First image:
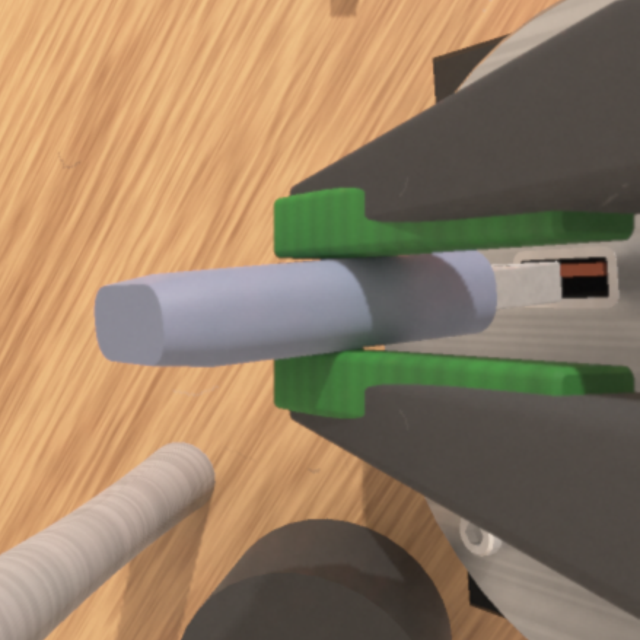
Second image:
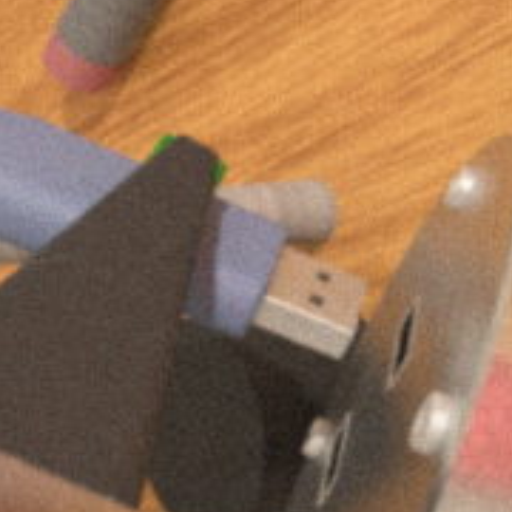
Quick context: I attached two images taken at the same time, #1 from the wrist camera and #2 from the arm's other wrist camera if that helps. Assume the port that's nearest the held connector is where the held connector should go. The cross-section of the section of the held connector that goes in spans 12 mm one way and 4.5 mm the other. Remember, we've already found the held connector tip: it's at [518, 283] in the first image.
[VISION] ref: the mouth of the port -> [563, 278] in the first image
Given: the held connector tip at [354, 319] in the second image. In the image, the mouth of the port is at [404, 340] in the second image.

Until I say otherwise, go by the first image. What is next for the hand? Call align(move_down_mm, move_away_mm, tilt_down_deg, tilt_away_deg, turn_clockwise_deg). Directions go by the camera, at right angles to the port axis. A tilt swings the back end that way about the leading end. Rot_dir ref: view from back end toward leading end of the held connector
align(0.0, 0.0, 0, 0, 0)
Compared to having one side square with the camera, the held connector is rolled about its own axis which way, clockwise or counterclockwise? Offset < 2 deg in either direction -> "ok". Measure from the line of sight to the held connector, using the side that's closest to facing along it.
clockwise
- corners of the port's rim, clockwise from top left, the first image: [520, 260], [607, 255], [610, 298], [522, 298]
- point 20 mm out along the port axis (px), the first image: [430, 292]
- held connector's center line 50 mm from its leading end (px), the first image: [132, 323]
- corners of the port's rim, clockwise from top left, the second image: [416, 300], [407, 356], [391, 383], [401, 326]
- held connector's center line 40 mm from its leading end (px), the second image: [43, 187]
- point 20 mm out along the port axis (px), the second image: [257, 278]
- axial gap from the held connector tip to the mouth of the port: 6.9 mm
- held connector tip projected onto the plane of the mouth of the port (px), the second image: [404, 340]
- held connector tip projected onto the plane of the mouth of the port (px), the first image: [563, 278]
